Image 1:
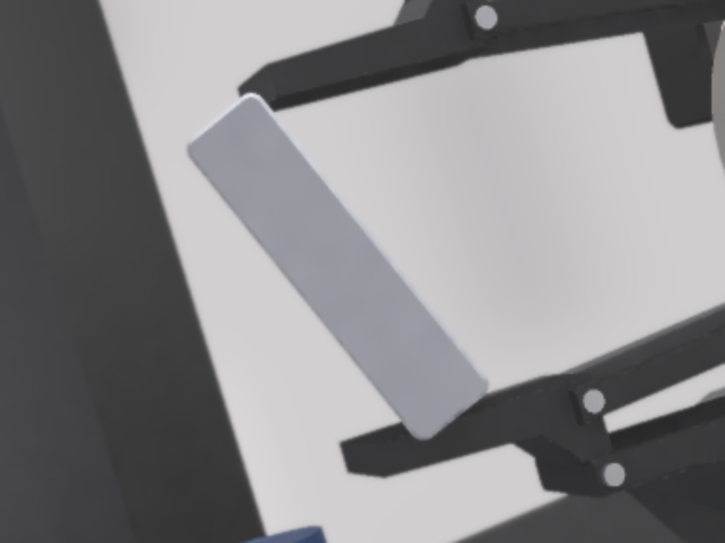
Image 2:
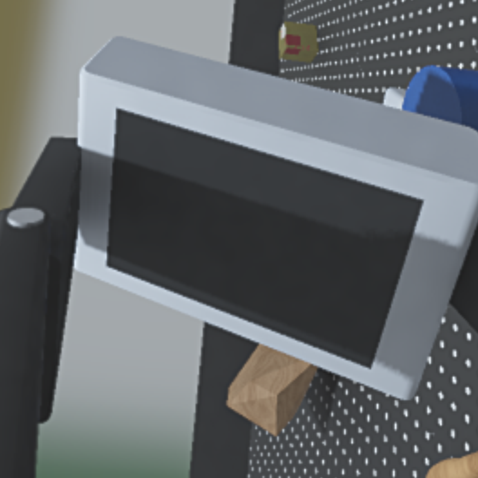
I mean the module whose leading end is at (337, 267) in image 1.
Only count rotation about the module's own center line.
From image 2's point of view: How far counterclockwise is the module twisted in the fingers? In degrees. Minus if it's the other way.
-23
